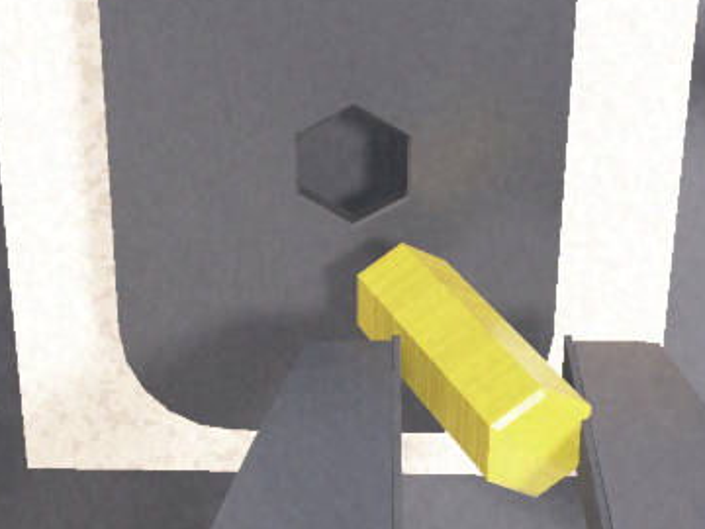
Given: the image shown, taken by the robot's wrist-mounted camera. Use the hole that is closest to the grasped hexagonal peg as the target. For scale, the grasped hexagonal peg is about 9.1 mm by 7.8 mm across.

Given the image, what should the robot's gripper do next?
Tilt the grasped hexagonal peg's tail end 21° left, pivoting on its leading end. Shift the grasped hexagonal peg 0.004 m left and 0.008 m towards the camera. Then push it straight in.
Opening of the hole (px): [353, 167]
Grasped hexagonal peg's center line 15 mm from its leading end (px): [472, 370]
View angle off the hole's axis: 21°
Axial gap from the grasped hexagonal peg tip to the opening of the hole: 0.006 m
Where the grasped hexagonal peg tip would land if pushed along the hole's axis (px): [399, 260]
